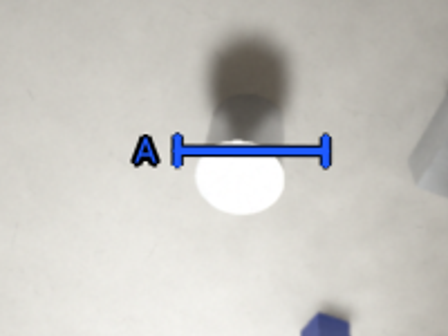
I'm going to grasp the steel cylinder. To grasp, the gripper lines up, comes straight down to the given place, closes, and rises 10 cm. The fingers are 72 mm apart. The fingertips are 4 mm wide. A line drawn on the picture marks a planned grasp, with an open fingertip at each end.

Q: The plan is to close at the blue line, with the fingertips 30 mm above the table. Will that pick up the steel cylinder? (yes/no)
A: yes
